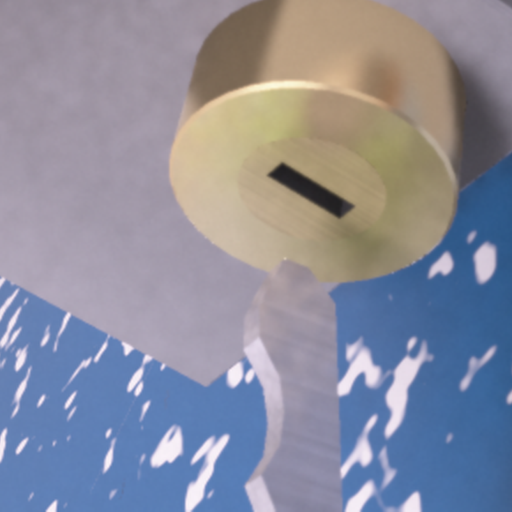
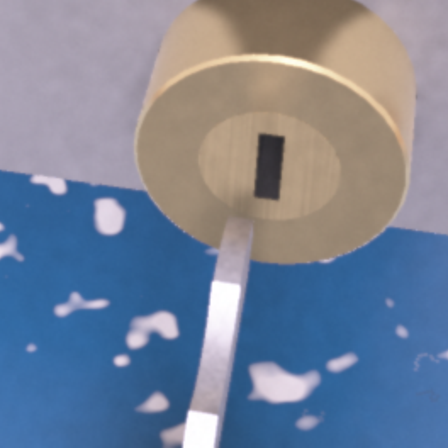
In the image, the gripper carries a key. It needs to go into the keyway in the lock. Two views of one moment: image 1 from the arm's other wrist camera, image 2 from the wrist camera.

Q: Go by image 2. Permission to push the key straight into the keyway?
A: Not yet. Swing the key's tail end 11° toward the viewer, pivoting on its tip. Shift the key 1.7 mm to the right. Then slide it straight in.
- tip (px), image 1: (289, 268)
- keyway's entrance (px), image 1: (311, 190)
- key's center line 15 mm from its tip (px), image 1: (290, 410)
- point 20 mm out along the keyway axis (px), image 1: (282, 353)
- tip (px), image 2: (240, 225)
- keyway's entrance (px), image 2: (269, 167)
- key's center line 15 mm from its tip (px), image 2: (216, 358)
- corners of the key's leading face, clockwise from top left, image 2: (228, 216), (253, 219), (252, 235), (227, 231)
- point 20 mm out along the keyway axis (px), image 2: (242, 310)
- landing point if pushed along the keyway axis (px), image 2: (252, 165)
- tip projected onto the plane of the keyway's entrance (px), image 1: (302, 199)
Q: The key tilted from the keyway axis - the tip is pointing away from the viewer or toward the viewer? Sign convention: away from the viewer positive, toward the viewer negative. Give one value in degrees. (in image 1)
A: -5
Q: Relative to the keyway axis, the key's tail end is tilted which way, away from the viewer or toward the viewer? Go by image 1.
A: away
